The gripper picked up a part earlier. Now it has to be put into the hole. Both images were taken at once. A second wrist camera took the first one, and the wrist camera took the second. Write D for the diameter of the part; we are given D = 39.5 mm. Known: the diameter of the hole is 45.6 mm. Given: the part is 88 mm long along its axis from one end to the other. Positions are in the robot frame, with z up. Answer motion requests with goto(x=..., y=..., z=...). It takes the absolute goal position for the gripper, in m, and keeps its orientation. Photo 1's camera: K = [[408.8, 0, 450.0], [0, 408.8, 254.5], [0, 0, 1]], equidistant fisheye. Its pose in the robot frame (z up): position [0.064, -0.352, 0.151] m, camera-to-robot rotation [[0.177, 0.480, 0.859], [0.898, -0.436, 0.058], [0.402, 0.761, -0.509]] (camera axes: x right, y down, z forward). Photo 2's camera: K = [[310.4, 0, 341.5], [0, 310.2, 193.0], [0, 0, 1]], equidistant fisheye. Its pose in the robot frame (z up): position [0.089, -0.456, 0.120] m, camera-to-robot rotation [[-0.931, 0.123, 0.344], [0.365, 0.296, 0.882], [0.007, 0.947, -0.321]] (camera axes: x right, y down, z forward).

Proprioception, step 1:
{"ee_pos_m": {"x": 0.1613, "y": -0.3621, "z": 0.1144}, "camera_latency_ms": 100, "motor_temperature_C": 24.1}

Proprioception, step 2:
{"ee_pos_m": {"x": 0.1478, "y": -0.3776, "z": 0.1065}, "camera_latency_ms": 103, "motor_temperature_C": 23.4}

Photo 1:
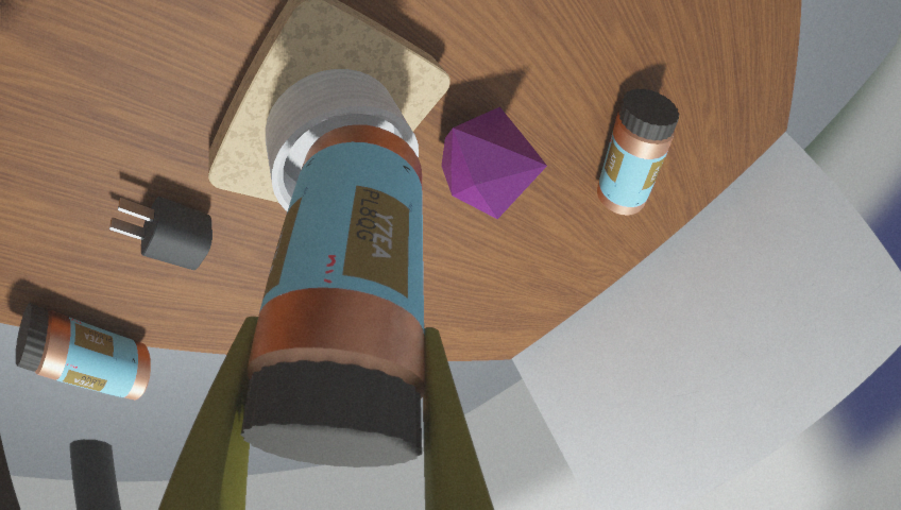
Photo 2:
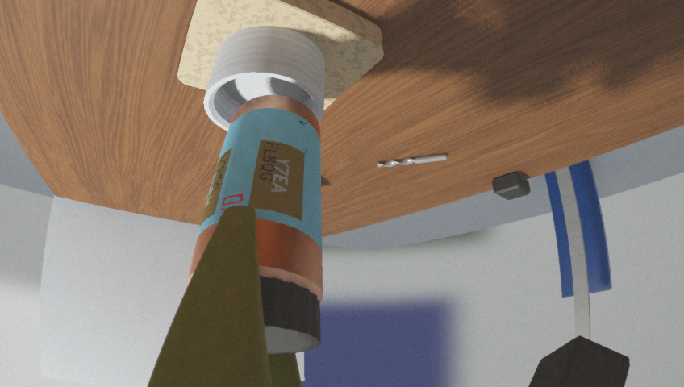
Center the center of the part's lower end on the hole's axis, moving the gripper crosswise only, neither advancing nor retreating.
goto(x=0.1519, y=-0.3828, z=0.1065)
